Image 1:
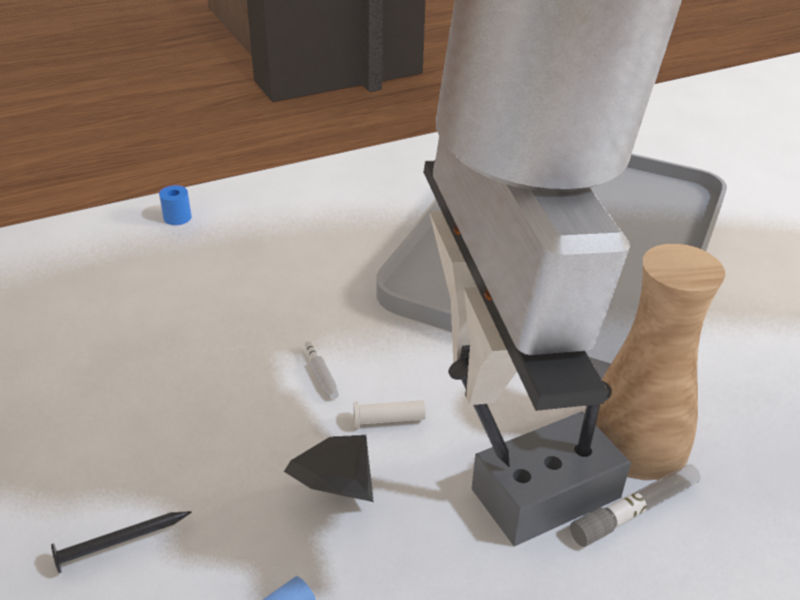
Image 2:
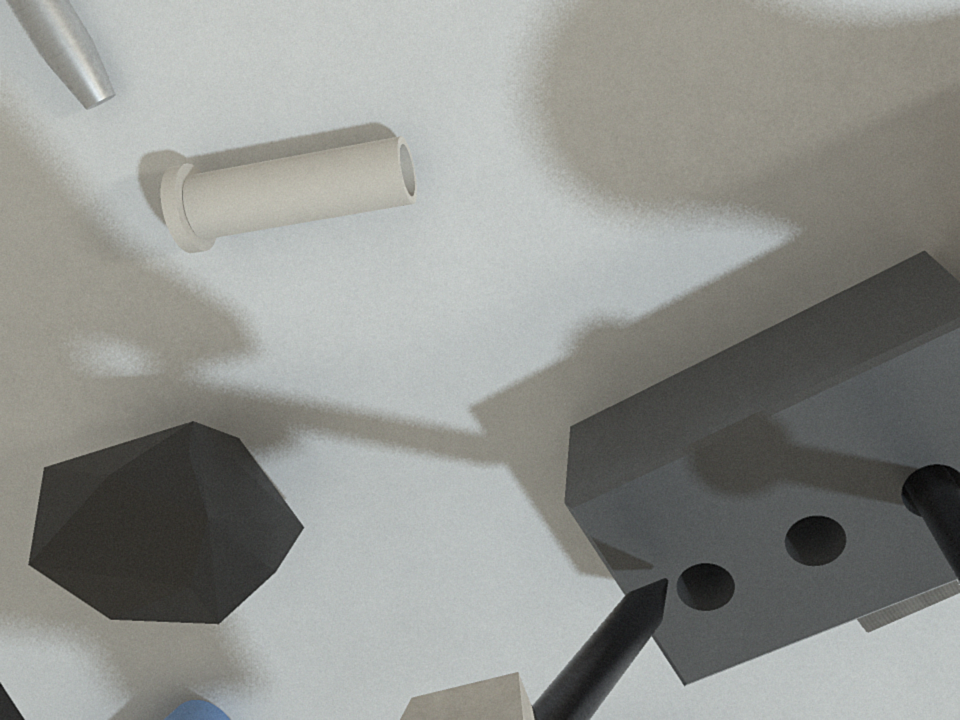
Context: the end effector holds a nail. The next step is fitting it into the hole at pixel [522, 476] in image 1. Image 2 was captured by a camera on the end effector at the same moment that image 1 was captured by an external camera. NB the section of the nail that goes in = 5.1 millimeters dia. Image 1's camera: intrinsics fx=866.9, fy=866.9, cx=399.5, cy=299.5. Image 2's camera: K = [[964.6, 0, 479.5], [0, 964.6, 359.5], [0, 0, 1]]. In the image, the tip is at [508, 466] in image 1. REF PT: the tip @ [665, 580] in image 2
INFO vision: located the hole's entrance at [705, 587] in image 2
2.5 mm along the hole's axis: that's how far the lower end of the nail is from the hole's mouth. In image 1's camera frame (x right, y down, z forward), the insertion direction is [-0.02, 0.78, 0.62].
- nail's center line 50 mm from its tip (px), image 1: [464, 369]
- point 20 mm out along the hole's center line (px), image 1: [527, 440]
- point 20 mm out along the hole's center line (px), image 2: [723, 698]
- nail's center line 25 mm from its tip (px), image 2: [578, 691]
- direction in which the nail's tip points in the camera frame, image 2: [0.51, -0.26, 0.82]
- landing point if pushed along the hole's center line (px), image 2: [664, 569]
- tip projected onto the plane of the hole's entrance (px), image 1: [508, 470]

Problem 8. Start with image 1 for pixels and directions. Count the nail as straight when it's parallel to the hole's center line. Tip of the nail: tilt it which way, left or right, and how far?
24° to the left

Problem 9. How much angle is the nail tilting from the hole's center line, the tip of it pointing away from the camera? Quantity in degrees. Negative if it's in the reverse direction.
-1

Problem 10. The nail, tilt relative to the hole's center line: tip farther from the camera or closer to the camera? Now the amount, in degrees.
closer, 1 degree

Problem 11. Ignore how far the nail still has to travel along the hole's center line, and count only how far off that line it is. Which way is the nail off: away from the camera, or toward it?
away

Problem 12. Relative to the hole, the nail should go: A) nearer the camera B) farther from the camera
A
